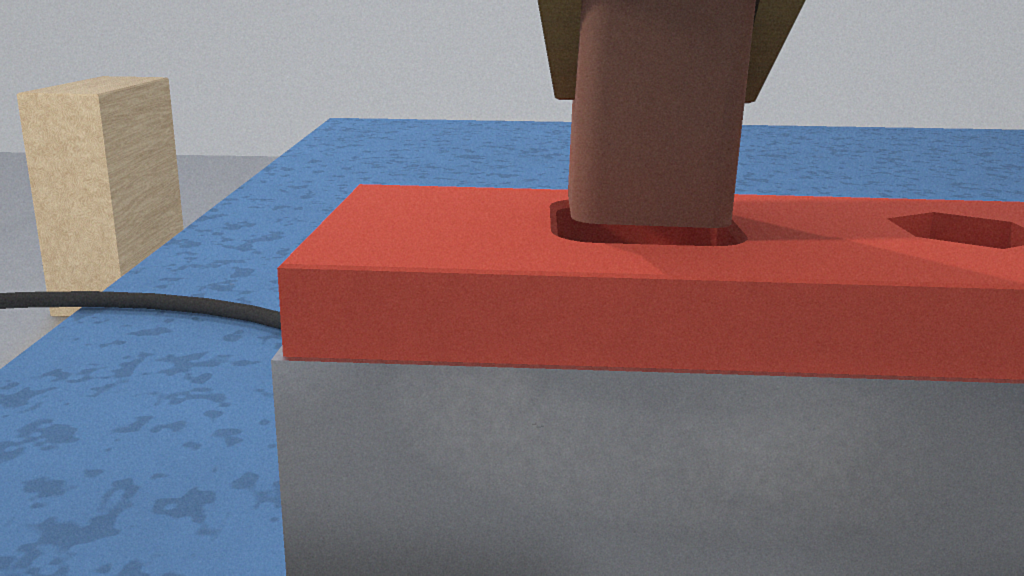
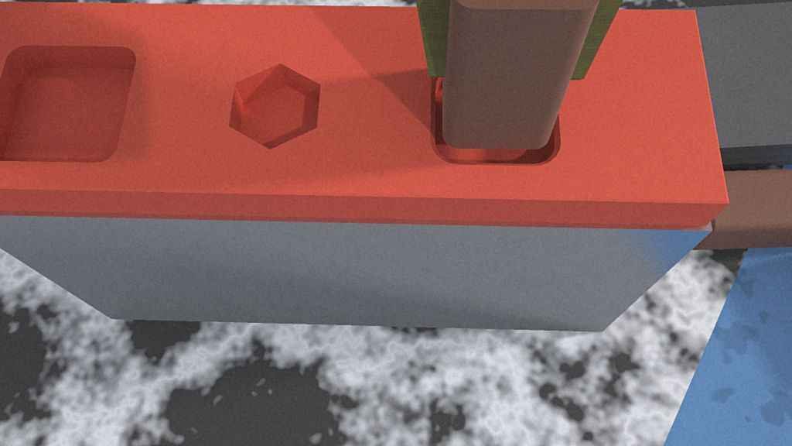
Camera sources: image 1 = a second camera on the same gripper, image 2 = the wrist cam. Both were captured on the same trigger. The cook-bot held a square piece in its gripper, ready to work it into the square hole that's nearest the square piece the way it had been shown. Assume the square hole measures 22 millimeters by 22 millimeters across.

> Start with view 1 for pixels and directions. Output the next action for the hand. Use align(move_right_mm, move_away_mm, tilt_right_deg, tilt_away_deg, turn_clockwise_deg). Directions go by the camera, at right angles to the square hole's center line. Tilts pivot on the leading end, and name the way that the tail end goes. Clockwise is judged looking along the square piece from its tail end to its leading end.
align(-0.2, 0.1, 0, 0, 0)
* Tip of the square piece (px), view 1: (644,207)
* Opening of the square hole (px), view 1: (642,220)
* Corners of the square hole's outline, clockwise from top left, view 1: (555,199), (712,203), (747,245), (558,239)
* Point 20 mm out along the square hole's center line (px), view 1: (653,60)
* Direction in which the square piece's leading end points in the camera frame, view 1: [-0.03, 0.95, 0.31]
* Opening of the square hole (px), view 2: (494,108)
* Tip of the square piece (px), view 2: (494,103)
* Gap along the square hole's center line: 1.7 mm
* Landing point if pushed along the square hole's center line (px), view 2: (493,108)
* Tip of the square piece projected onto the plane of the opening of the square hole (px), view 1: (643,220)
